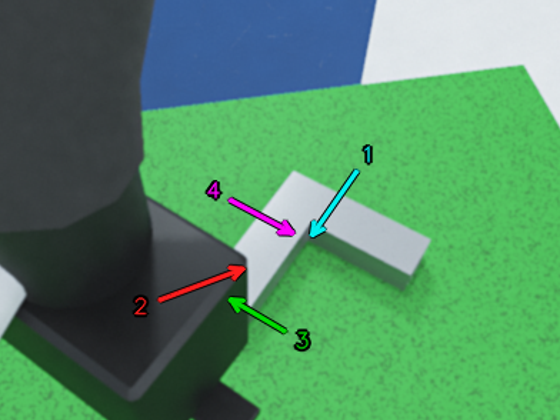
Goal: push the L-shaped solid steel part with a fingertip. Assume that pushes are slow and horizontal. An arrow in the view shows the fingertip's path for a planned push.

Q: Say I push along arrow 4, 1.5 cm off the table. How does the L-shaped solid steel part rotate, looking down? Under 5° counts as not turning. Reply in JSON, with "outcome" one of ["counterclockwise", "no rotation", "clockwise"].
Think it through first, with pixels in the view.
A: The push goes from (230, 200) to (291, 232).
In the view, it goes mostly right.
The center of mass is at (309, 243).
The push's line passes through the center of mass.
Pushing right, through the center of mass, slides it with almost no turn.
Answer: {"outcome": "no rotation"}
